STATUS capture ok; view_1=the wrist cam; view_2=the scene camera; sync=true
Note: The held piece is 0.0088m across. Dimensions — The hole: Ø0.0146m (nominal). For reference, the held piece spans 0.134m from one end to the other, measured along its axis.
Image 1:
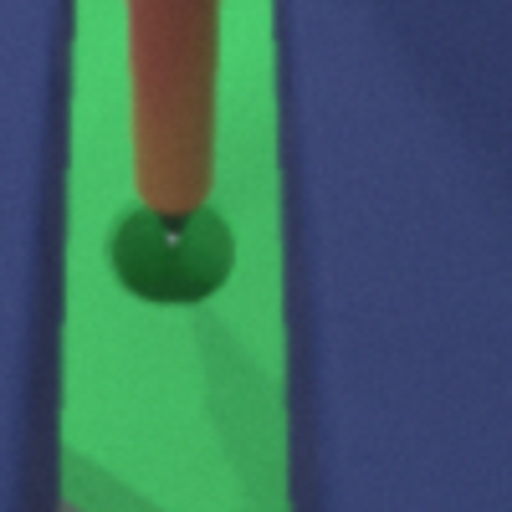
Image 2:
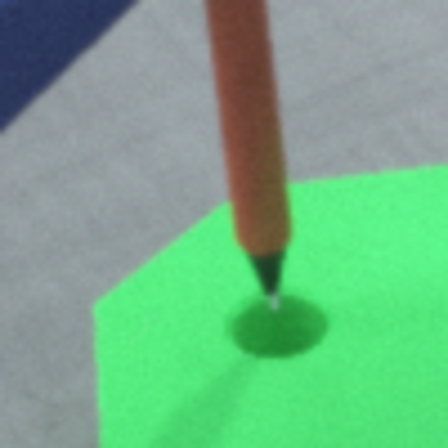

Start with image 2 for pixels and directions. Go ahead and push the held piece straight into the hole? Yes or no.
Yes. It's lined up and straight, so push it straight in.

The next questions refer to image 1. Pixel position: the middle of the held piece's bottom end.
[174, 239]

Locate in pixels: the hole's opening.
[174, 246]

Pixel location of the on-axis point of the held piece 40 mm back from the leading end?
[174, 39]

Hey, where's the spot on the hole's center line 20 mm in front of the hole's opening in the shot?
[172, 160]

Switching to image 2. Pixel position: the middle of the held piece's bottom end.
[273, 307]

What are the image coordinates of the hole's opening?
[279, 322]

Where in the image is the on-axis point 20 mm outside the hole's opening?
[265, 218]

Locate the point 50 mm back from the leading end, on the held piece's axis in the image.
[240, 38]

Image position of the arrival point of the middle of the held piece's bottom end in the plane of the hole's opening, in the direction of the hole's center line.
[275, 325]

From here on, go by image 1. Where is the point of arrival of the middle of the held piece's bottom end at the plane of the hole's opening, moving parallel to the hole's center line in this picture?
[174, 252]

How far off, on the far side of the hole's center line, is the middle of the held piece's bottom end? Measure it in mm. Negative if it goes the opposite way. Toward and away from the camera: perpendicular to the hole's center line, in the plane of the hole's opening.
-0.8
